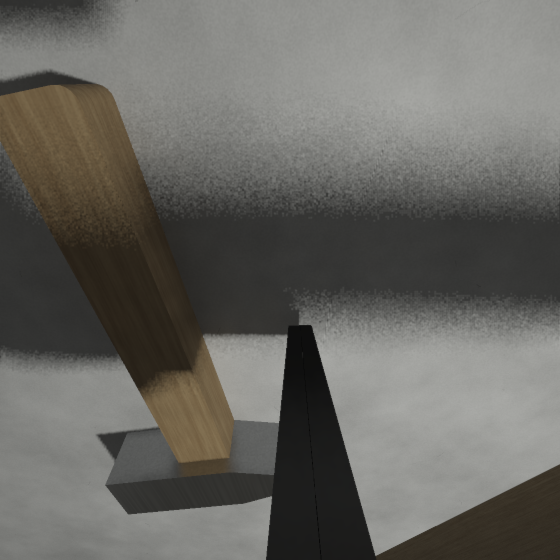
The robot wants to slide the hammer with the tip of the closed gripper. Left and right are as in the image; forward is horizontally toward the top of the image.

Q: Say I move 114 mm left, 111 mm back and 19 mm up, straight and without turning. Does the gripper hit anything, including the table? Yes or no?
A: Yes
